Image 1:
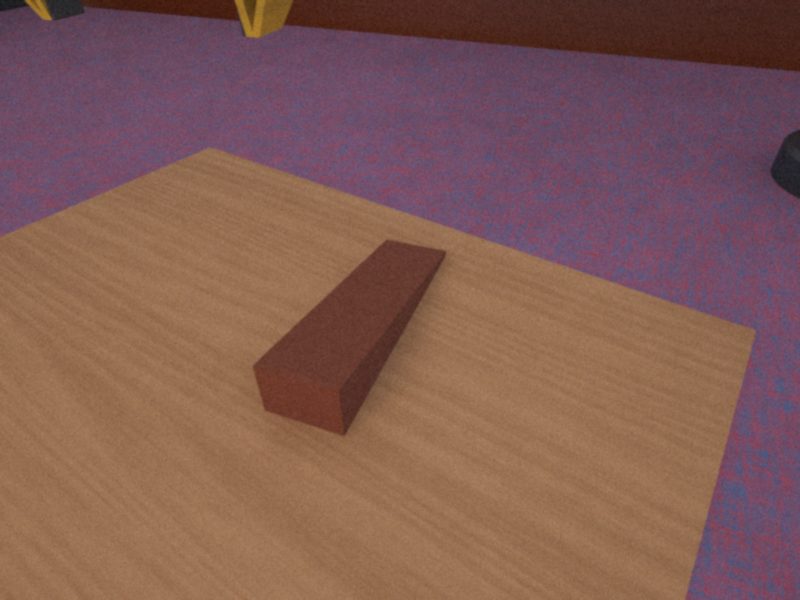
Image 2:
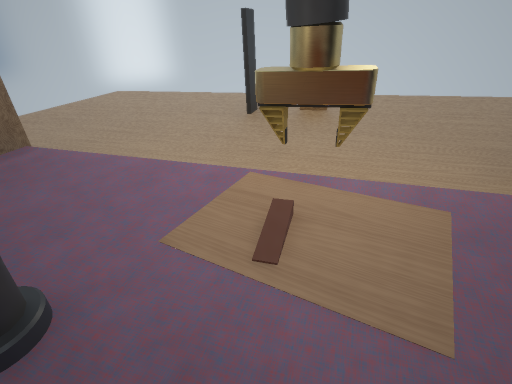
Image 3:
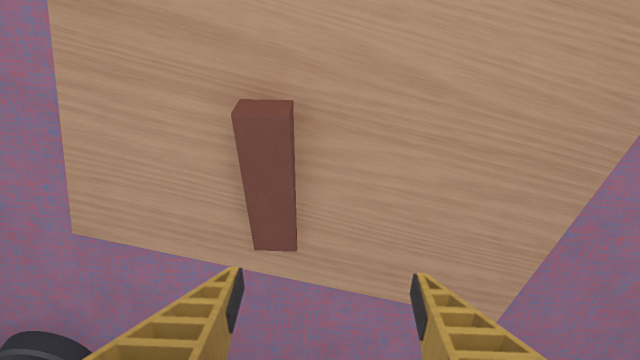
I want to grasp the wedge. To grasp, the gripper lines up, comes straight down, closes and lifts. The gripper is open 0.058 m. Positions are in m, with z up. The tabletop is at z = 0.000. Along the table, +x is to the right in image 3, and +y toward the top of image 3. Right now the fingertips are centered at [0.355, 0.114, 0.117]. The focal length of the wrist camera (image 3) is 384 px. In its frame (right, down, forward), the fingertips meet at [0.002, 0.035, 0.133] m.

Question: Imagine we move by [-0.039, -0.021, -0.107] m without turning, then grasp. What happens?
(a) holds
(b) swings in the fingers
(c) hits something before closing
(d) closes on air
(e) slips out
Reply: a
